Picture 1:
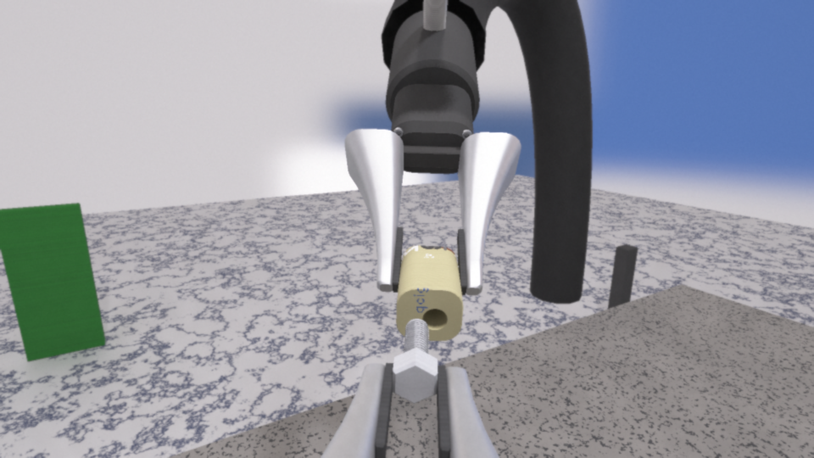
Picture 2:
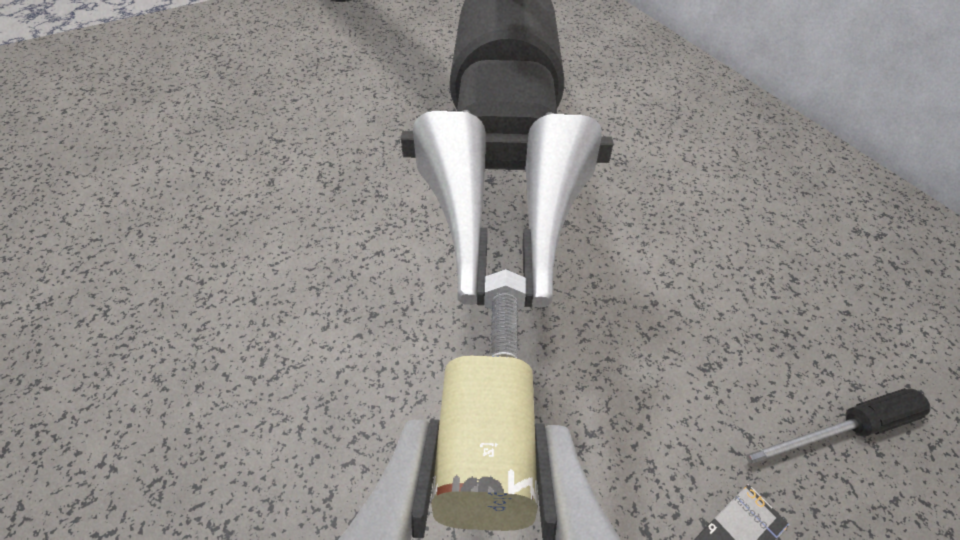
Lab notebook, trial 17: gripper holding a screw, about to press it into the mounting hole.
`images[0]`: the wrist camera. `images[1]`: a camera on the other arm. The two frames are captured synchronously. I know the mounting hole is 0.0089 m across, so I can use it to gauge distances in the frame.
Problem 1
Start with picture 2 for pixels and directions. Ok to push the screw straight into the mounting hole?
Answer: Not yet. Tilt the screw's back end 4° to the far side, pivoting on its tip. Shift the screw 6 mm left and 1 mm to the far side. Then guide it straight in.
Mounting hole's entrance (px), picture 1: (434, 319)
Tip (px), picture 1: (417, 328)
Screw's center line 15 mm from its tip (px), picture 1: (415, 354)
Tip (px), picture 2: (503, 361)
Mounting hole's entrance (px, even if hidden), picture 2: (481, 382)
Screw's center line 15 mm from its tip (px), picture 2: (504, 318)
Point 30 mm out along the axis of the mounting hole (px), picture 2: (484, 301)
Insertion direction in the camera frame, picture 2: [-0.04, 0.70, -0.71]
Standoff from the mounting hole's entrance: 7 mm
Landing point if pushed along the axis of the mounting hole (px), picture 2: (503, 381)
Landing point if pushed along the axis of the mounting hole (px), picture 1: (417, 317)
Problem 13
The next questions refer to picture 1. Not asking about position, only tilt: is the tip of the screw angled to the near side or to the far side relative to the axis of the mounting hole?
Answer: Far side
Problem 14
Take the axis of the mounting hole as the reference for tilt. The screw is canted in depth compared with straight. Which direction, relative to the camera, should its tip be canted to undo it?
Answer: Toward the camera
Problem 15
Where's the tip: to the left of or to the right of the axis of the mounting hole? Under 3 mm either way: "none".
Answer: Left
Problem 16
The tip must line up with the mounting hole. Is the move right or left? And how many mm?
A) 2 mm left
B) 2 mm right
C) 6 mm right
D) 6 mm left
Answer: C
